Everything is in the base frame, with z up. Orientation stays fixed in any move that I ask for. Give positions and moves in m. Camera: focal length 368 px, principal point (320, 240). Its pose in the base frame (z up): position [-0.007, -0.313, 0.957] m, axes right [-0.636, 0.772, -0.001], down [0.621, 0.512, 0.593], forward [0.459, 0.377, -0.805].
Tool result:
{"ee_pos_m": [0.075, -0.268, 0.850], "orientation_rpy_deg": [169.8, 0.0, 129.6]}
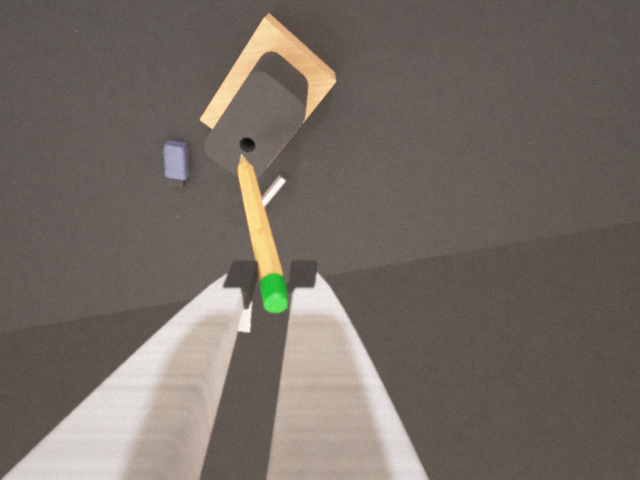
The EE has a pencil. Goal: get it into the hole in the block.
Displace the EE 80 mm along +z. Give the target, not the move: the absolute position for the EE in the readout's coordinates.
[0.075, -0.268, 0.930]
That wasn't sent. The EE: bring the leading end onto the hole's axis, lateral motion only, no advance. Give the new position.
[0.075, -0.267, 0.850]
